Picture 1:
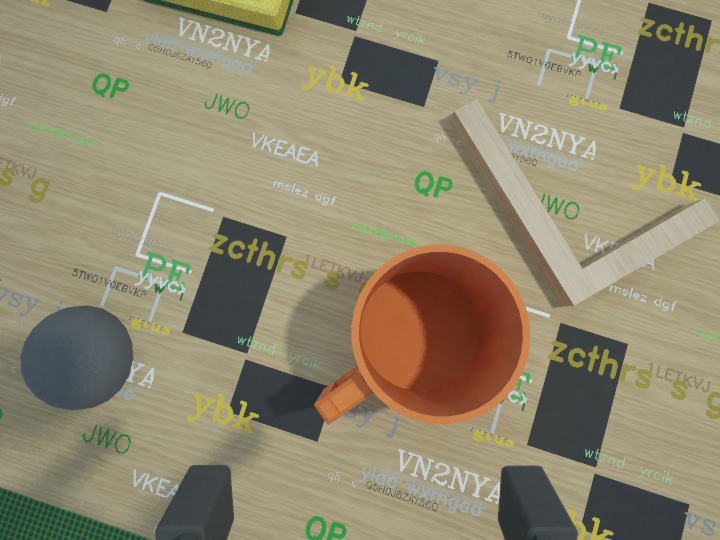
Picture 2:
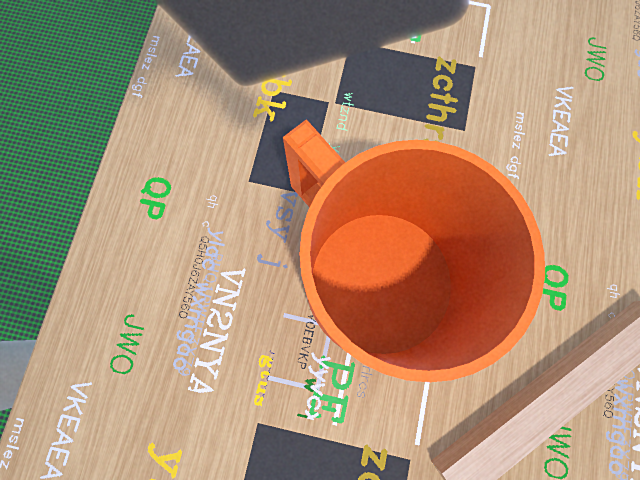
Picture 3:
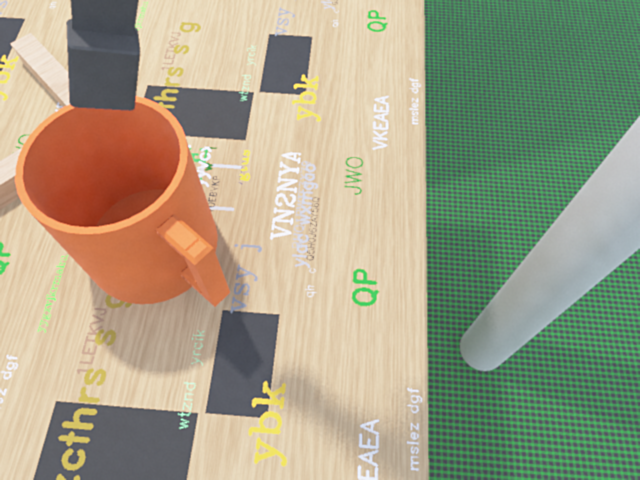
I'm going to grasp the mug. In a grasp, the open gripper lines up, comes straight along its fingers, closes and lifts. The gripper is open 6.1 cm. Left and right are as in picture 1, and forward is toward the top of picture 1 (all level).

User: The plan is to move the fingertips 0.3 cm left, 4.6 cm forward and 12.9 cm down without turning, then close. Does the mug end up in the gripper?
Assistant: Yes.

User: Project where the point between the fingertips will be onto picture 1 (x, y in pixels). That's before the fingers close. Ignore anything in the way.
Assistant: [358, 309]

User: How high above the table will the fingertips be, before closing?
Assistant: 7.6 cm
